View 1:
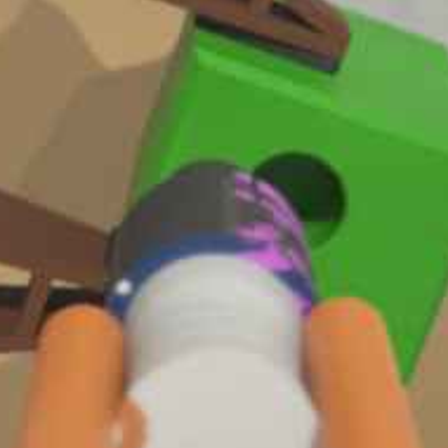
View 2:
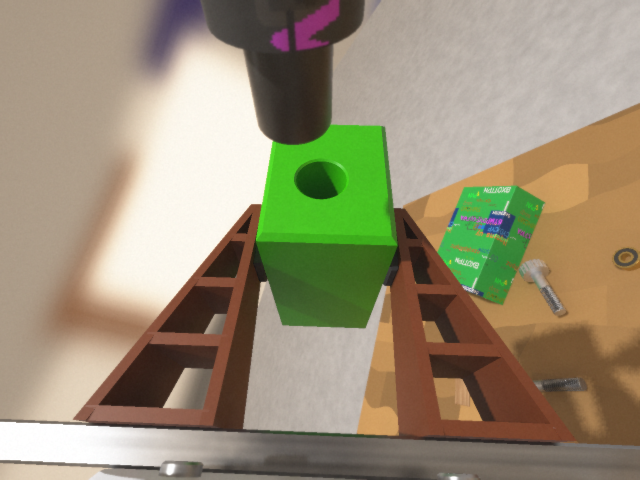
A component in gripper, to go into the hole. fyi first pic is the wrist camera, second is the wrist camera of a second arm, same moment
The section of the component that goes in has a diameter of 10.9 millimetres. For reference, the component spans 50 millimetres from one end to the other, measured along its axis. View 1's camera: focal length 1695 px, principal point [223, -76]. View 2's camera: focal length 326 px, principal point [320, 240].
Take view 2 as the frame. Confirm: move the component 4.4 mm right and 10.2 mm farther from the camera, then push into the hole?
Yes. It's already straight, so go ahead.
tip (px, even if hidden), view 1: [209, 211]
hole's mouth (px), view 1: [293, 205]
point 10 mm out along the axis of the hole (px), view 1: [295, 236]
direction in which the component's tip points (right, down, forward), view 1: [-0.02, -0.16, 0.99]
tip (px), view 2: [294, 121]
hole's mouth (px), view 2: [321, 178]
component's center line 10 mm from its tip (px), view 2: [288, 51]
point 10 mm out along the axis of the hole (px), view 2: [321, 143]
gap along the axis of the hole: 23.1 mm
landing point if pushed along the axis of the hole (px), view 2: [302, 215]
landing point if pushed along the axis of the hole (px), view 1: [215, 143]
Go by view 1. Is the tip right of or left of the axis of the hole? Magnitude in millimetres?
8.6 mm left
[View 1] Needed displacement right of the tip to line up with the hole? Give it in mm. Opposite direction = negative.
8.6
